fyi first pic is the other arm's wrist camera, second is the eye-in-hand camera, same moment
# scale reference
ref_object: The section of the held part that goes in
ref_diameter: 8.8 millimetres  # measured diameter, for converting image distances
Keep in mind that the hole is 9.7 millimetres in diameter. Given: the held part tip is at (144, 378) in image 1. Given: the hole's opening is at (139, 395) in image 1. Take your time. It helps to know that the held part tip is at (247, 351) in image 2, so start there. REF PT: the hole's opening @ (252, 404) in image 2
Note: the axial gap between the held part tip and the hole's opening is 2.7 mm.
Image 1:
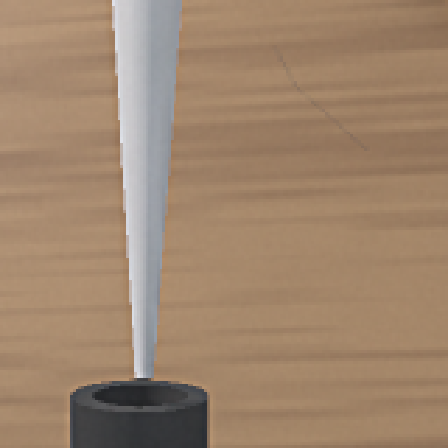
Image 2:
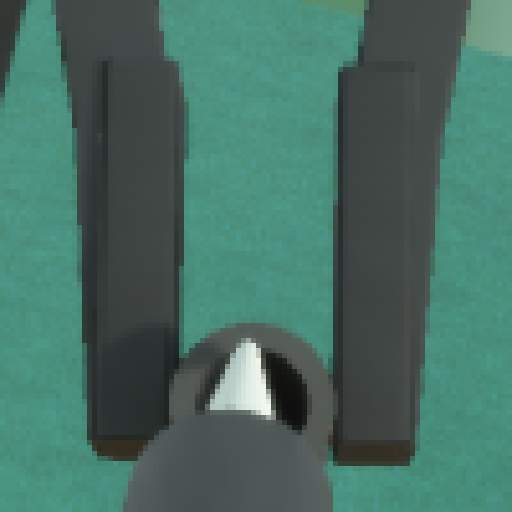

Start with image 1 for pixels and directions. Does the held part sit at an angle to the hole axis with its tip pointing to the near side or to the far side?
Near side
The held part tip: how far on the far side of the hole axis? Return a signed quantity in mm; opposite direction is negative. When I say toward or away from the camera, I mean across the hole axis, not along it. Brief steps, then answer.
Tip at (144, 378), hole at (139, 395)
Gap along the axis ≈ 2.7 mm
Pushed straight in, it lands at (144, 405)
Its miss has a component of 9.7 px to the near side
Scale that way ≈ 2.33 px/mm
Offset = 9.7 / 2.33 = 4.2 mm
Answer: -4.2
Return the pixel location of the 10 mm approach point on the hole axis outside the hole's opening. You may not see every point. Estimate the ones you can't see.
(139, 298)
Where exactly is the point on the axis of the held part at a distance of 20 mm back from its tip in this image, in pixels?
(145, 180)
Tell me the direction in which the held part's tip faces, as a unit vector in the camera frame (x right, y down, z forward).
[-0.01, 0.98, -0.17]
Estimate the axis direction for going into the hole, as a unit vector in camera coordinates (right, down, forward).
[0.00, 0.99, 0.16]
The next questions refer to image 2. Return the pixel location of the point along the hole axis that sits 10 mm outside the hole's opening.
(251, 392)
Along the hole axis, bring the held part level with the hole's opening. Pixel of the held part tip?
(247, 355)
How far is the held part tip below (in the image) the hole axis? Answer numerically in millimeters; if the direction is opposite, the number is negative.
-4.2
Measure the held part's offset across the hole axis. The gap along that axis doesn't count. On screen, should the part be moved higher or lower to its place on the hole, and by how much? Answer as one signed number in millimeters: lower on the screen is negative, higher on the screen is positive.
-4.2 mm
